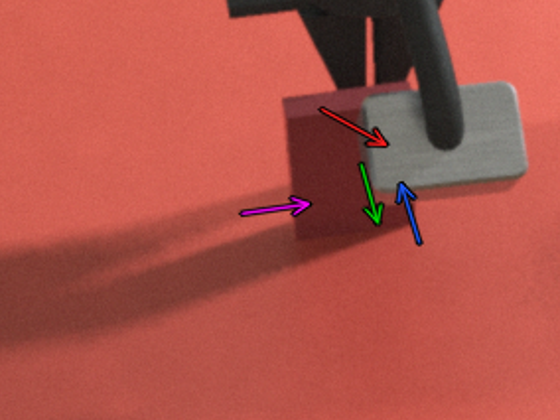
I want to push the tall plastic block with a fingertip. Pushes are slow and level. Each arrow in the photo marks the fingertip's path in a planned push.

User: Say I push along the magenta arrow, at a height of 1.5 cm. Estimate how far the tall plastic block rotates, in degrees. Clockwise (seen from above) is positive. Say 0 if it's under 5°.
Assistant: 0
